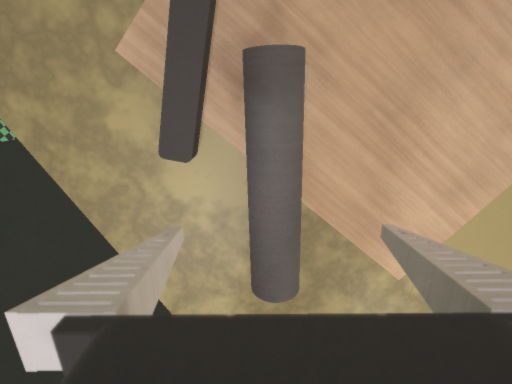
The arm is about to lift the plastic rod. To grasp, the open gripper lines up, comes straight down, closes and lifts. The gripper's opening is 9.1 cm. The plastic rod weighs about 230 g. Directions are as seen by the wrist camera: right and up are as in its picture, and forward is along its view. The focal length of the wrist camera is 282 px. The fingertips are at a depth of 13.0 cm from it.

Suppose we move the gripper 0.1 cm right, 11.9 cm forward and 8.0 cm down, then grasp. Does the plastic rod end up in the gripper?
No

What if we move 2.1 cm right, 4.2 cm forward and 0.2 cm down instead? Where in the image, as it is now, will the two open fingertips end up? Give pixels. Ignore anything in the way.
(235, 226) and (384, 225)

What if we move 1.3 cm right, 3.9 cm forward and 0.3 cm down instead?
(222, 228) and (374, 226)

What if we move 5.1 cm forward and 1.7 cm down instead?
(203, 248) and (345, 247)

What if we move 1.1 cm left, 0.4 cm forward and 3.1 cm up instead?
(162, 166) and (354, 164)

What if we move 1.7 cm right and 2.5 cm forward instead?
(226, 226) and (392, 224)

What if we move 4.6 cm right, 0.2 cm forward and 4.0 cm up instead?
(282, 147) and (478, 144)

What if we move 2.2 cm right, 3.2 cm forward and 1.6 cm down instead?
(235, 253) and (394, 251)

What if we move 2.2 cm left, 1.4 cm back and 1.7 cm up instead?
(121, 196) and (342, 194)
